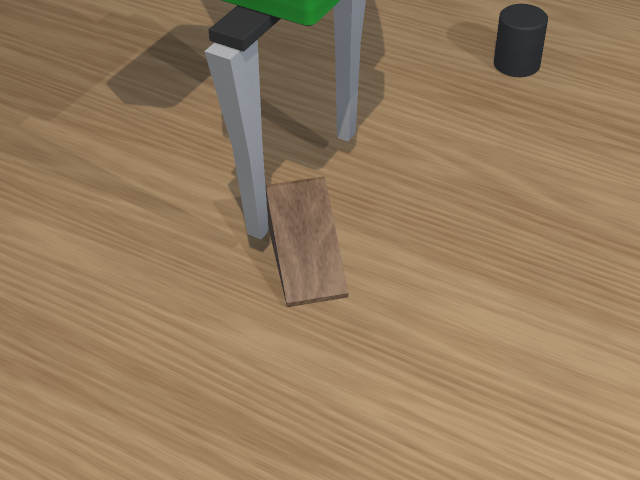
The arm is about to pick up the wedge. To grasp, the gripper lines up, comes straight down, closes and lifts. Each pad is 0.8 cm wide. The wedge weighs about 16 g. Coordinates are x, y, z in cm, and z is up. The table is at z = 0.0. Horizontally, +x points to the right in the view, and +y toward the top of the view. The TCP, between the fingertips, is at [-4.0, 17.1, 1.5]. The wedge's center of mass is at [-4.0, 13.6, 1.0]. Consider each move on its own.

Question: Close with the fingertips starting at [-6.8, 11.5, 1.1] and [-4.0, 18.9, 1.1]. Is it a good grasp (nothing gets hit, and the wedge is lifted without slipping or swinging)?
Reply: No

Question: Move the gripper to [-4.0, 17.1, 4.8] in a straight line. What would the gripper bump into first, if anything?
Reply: Nothing

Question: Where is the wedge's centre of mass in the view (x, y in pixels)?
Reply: [303, 236]

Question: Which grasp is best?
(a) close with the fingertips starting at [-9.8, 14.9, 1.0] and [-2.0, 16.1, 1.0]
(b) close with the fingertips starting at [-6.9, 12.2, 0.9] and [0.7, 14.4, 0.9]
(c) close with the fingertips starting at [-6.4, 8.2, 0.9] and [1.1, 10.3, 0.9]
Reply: (b)

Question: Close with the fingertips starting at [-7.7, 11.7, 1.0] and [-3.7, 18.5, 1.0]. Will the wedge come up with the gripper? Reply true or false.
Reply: false

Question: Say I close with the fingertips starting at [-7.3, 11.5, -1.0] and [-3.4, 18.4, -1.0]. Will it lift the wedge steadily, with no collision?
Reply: No.
